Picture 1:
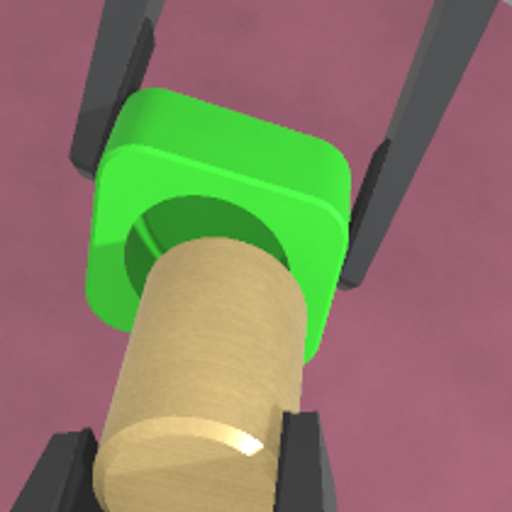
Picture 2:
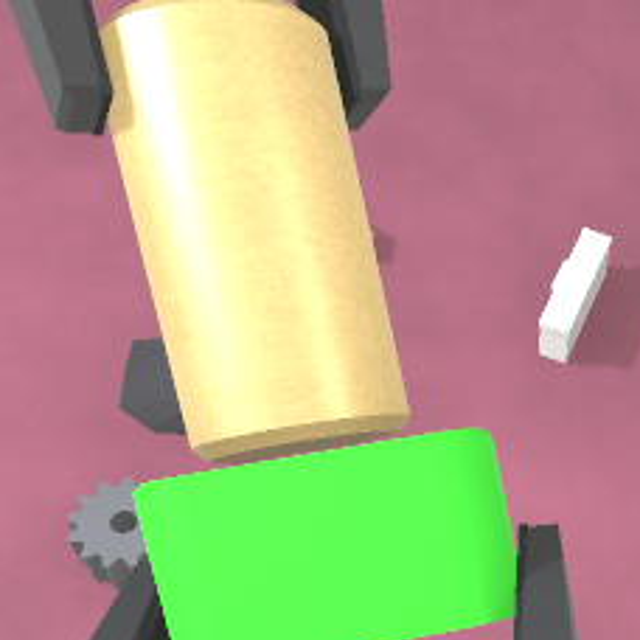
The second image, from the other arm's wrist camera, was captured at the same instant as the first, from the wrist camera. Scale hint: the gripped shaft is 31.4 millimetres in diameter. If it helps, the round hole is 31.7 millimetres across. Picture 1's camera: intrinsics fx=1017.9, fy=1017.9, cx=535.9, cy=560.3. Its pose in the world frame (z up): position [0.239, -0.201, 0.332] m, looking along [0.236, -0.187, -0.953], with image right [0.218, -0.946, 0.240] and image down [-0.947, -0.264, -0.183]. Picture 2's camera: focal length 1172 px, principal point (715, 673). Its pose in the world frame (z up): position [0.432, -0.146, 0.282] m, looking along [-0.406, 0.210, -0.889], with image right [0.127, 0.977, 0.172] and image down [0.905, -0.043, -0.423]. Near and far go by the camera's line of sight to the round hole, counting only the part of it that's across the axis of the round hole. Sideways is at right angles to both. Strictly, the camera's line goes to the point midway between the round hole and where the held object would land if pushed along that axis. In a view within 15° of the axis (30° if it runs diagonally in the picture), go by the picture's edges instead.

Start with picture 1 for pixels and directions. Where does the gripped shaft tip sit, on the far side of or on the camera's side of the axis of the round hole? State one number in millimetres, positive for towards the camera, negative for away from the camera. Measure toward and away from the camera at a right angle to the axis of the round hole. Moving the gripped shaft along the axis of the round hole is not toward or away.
-4.6
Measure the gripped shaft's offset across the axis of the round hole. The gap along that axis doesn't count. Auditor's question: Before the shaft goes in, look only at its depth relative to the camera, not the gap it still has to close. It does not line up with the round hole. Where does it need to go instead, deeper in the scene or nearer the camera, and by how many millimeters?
Nearer the camera, 4.6 mm
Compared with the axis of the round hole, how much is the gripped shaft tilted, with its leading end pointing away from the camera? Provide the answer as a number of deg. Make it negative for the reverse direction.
0
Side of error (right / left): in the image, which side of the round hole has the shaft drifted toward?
Right
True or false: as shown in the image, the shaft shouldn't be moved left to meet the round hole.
False
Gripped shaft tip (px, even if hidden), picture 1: (227, 303)
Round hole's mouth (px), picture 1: (208, 270)
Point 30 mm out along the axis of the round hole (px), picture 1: (189, 360)
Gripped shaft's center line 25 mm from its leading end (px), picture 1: (214, 378)
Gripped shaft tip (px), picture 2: (307, 446)
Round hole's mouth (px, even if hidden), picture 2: (338, 457)
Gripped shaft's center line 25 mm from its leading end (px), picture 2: (266, 273)
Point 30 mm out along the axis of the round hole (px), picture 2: (289, 244)
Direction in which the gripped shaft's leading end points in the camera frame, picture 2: [0.17, 0.97, 0.18]
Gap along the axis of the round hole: 2.6 mm
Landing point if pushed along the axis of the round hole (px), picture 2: (311, 464)
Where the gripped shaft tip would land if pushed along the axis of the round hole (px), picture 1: (229, 296)
